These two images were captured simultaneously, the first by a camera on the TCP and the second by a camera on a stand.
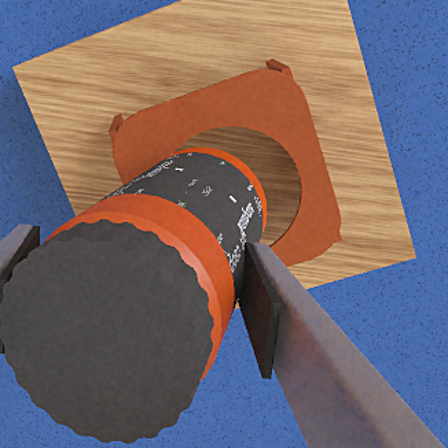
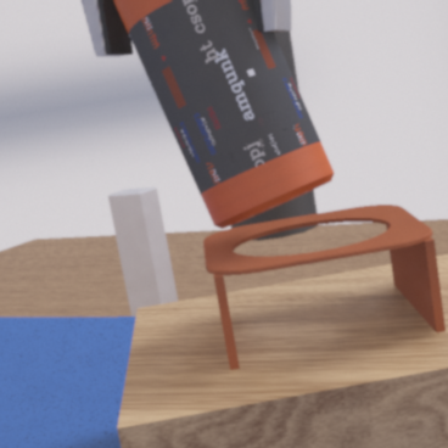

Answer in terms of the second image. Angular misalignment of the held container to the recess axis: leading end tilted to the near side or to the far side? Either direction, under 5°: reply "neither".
Near side
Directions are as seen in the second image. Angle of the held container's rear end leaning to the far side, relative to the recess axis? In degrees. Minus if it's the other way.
10
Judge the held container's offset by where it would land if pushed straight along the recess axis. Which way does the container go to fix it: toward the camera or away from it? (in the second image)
Toward the camera, 2.7 mm.
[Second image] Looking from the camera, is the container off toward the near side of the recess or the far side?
Far side
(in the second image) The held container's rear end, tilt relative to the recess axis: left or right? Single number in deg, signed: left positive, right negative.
15
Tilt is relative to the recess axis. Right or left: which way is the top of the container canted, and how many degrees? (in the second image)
Left, 15 degrees
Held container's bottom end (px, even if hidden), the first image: (204, 206)
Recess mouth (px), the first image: (228, 195)
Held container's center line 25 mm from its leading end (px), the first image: (187, 227)
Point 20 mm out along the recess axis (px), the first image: (236, 215)
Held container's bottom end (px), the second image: (276, 204)
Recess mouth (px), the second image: (311, 235)
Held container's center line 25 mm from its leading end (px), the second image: (246, 135)
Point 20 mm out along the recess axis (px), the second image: (302, 176)
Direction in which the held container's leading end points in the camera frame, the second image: [0.40, 0.91, 0.08]
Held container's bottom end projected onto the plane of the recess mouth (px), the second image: (282, 238)
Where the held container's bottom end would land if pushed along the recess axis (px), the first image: (201, 195)
